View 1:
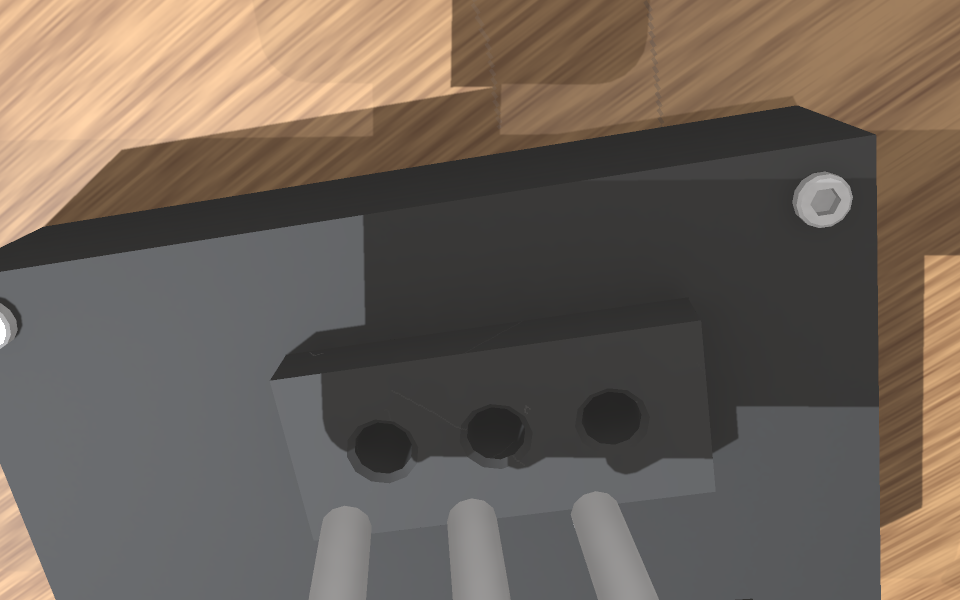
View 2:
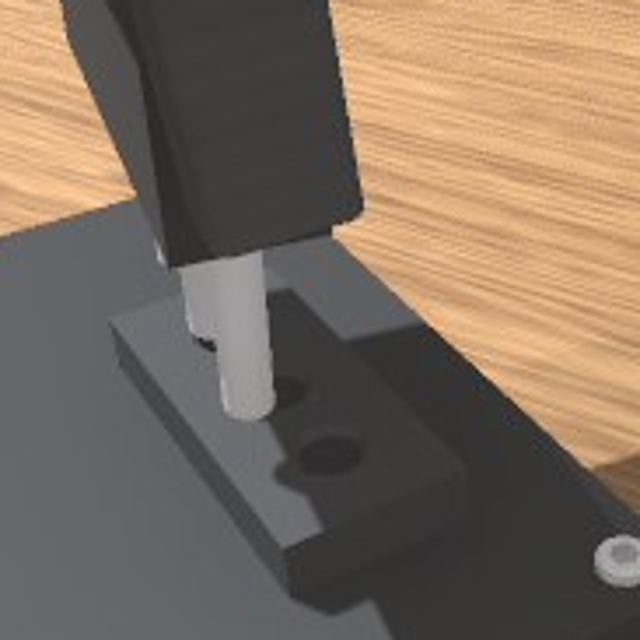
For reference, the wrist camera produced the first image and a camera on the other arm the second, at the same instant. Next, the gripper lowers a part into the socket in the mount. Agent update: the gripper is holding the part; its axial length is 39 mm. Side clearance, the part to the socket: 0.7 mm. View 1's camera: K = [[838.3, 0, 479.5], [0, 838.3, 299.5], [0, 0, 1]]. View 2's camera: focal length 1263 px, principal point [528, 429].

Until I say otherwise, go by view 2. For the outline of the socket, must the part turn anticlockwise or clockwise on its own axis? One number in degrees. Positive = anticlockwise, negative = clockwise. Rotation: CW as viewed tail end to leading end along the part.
9

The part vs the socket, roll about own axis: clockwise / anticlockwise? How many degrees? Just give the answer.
9° clockwise

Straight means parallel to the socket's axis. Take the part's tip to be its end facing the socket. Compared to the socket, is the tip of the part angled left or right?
Left.

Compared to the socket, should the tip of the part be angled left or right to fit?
Right.

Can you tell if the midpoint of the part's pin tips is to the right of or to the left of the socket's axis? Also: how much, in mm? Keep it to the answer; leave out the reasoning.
5.0 mm left

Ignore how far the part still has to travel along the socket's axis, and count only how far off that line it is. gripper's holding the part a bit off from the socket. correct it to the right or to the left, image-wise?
to the right

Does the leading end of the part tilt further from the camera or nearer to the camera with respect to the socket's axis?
further

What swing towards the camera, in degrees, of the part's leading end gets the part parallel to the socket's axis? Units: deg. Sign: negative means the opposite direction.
6
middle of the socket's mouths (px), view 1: [495, 437]
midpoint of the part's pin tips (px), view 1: [472, 520]
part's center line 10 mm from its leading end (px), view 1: [480, 586]
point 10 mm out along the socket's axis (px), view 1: [494, 490]
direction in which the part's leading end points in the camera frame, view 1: [-0.08, -0.31, 0.95]
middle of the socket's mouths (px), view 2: [275, 387]
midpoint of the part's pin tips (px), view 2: [213, 324]
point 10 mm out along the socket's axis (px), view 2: [262, 305]
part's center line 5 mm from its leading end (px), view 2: [208, 283]
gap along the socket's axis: 7.9 mm
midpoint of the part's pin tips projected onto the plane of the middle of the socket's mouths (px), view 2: [224, 387]
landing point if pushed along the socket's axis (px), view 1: [475, 476]

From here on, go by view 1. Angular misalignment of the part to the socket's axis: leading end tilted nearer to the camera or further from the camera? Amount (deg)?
2° further

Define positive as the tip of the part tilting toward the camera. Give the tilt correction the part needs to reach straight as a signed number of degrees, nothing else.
2
